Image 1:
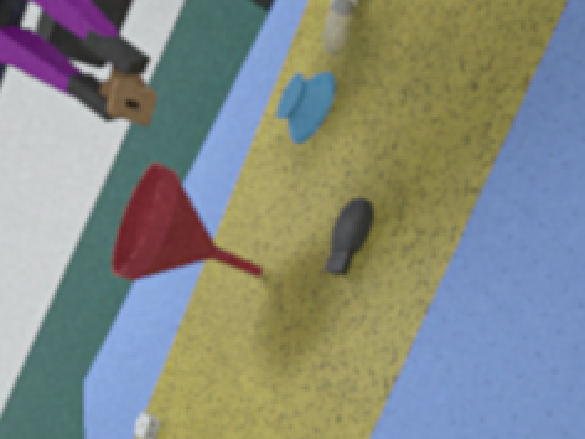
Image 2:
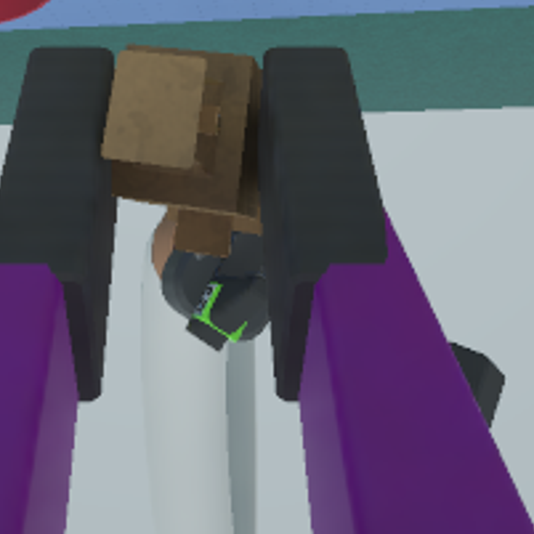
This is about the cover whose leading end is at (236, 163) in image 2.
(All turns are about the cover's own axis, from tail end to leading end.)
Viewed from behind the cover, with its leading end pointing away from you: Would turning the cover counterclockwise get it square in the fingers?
yes
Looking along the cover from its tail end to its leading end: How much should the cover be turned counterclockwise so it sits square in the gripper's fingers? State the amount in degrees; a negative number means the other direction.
8
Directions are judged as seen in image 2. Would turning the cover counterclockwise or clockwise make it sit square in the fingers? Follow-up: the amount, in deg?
counterclockwise, 8 degrees
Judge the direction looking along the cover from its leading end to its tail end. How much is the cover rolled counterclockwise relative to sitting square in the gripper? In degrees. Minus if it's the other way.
8
